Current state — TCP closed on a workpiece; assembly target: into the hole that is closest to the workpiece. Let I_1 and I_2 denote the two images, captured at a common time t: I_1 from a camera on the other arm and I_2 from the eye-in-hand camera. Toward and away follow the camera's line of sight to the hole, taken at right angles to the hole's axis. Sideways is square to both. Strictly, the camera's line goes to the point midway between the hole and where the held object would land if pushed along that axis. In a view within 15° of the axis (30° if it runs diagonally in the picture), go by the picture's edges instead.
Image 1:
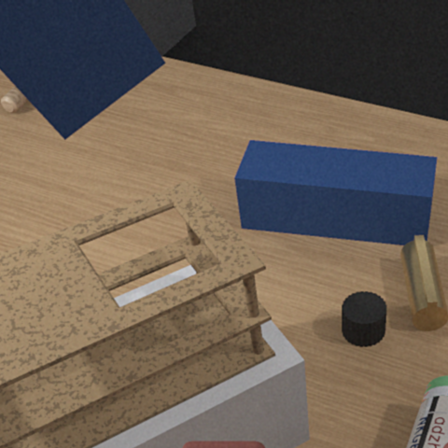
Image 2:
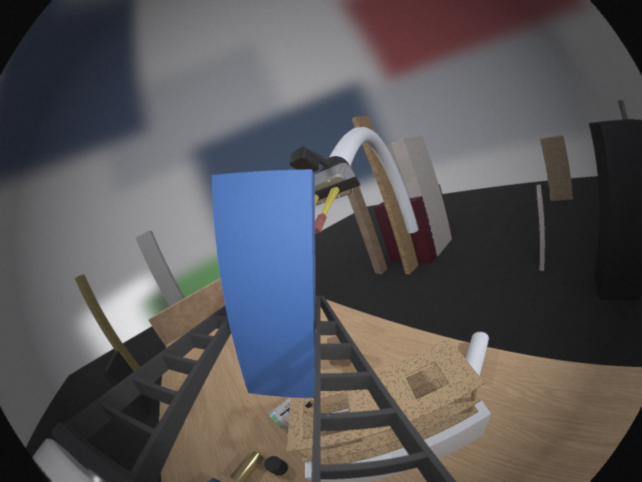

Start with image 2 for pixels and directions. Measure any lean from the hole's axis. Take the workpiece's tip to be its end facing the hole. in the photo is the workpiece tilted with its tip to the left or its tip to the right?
left

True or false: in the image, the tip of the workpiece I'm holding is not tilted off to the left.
False

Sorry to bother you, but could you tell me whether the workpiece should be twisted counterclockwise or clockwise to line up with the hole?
Counterclockwise

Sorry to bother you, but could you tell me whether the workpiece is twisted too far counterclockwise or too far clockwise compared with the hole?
Clockwise

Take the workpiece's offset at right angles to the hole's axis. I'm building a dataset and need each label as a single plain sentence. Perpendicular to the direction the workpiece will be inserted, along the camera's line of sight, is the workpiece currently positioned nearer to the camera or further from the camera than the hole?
It is positioned nearer to the camera.

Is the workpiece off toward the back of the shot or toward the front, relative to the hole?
Toward the front
